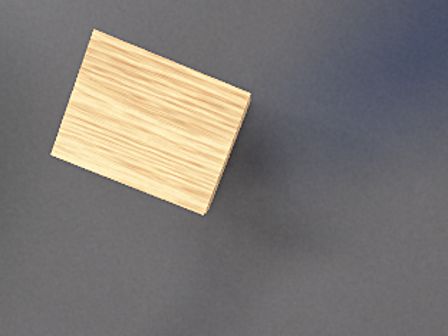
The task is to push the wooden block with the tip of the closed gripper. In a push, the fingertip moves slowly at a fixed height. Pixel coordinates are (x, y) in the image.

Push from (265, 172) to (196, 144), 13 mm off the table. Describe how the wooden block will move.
It slides along with almost no turn.
